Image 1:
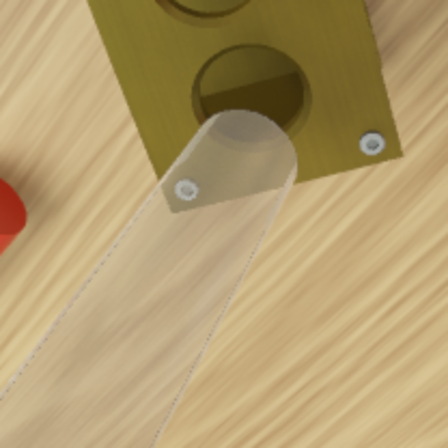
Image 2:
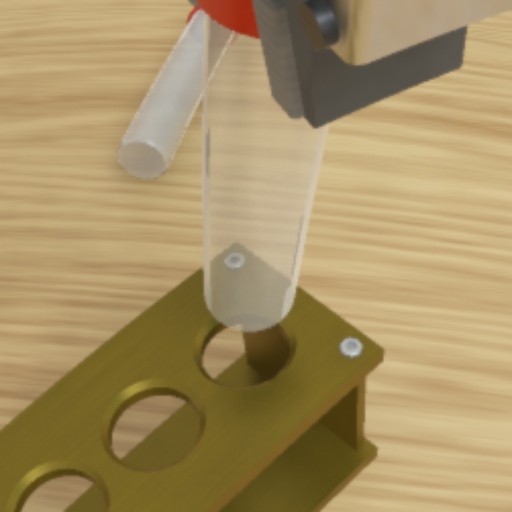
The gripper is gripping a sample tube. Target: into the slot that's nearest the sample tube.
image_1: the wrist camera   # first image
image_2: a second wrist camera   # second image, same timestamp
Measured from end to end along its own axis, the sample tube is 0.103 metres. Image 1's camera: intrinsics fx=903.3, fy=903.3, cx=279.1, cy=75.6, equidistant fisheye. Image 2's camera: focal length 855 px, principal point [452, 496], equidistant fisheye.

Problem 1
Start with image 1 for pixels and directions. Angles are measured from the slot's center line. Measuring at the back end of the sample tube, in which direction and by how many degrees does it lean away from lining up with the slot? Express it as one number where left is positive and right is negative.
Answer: +15°

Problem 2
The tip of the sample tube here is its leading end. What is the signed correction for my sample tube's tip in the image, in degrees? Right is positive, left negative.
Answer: -15°

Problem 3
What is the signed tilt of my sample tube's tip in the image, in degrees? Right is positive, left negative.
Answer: 15°

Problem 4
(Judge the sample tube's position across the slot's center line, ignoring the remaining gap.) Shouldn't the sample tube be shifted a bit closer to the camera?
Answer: Yes
